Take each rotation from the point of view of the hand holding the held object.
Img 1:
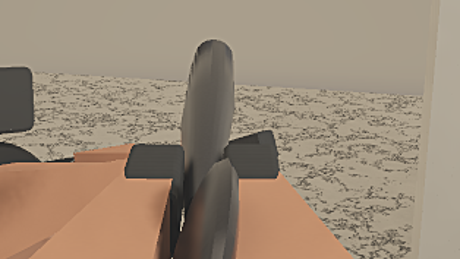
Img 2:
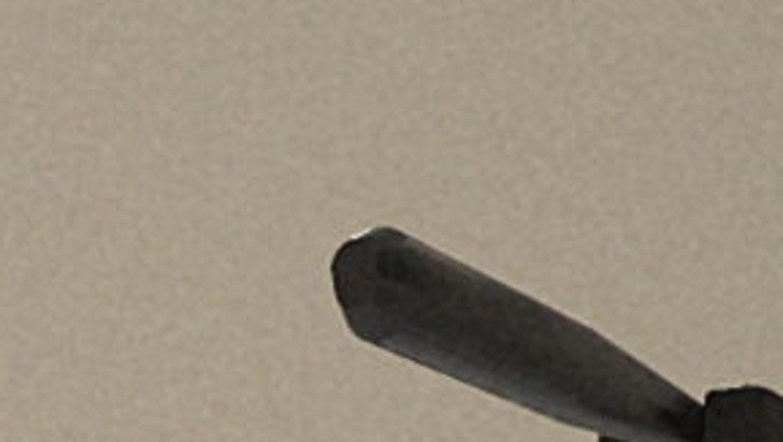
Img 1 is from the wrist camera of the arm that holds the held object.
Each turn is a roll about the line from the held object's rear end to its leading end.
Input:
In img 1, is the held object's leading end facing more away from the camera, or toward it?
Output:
Away

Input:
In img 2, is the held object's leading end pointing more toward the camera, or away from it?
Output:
Toward

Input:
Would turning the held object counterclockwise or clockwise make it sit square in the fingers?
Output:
Counterclockwise

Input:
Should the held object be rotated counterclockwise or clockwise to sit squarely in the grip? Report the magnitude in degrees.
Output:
Counterclockwise, 16.9 deg
